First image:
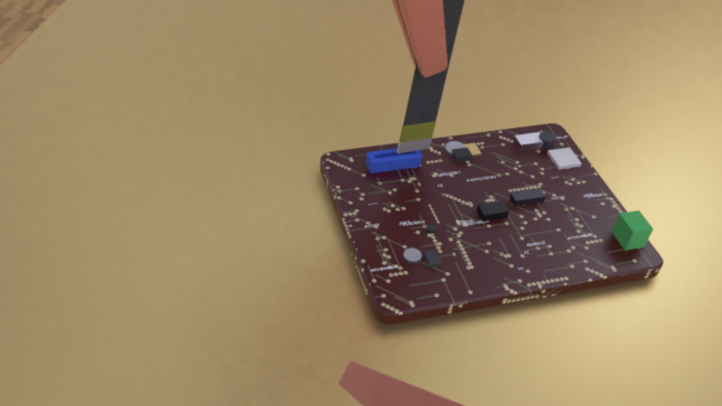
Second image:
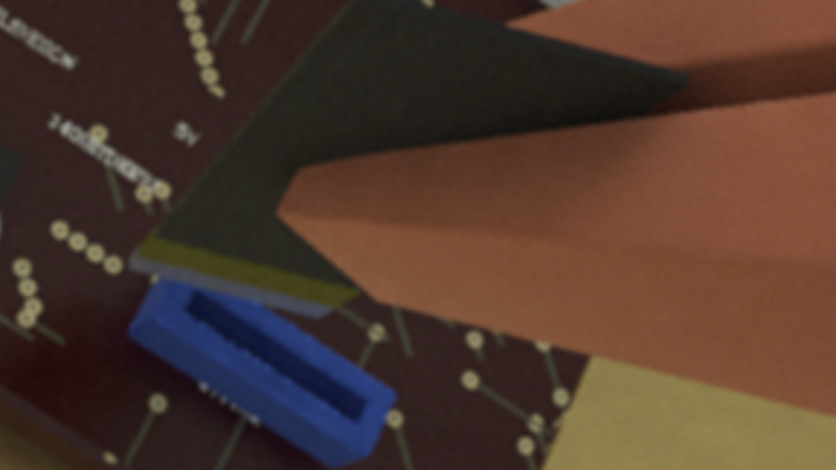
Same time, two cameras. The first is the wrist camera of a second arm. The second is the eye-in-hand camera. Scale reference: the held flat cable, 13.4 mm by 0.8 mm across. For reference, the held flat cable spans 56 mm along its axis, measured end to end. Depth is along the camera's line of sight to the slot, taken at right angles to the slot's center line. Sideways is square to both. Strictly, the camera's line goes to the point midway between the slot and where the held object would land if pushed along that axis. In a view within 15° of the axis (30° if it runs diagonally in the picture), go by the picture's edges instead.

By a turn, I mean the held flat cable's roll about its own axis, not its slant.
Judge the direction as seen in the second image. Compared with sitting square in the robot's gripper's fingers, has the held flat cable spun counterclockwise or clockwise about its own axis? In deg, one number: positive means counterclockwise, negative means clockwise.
16
